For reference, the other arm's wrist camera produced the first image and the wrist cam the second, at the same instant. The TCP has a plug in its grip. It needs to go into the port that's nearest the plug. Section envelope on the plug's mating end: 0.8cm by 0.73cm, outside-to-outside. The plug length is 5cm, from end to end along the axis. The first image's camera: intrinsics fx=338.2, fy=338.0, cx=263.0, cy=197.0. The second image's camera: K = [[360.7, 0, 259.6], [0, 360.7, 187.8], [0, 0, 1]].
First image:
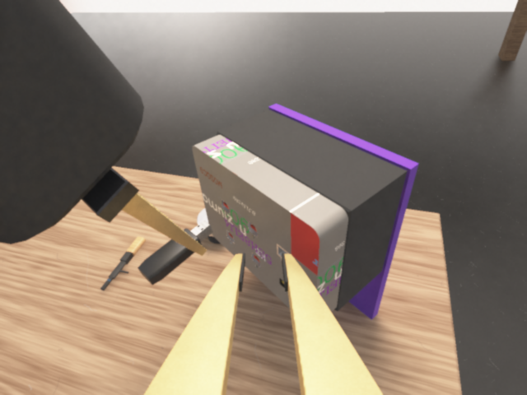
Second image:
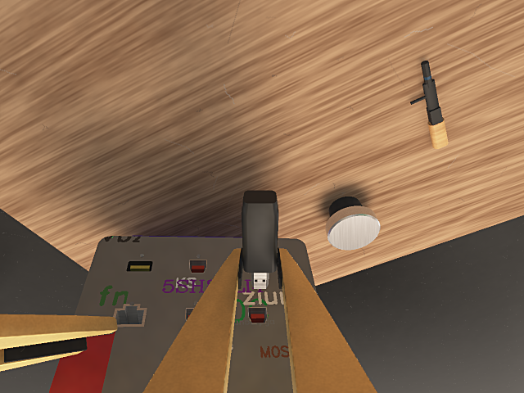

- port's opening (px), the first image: [225, 206]
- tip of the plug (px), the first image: [208, 225]
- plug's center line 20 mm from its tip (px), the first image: [184, 244]
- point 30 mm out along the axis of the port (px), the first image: [186, 228]
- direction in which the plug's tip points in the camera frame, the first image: [0.68, -0.57, 0.47]
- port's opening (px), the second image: [257, 315]
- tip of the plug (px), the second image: [260, 282]
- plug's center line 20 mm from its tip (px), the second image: [260, 252]
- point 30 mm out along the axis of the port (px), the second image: [265, 277]
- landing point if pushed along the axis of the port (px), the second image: [256, 300]
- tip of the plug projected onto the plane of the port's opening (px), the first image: [226, 215]
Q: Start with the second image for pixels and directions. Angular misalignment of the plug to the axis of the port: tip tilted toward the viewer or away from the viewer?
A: toward
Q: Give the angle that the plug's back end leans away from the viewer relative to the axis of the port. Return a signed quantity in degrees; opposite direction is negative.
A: 4
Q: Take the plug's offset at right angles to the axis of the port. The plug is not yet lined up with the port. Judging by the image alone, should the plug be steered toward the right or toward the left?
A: Toward the right
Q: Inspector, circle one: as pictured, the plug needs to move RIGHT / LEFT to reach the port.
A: Right
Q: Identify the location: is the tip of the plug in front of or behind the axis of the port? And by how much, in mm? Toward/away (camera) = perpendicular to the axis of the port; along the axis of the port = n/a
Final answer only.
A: 7.4 mm behind
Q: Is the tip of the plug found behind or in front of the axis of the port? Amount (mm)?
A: 7.4 mm behind
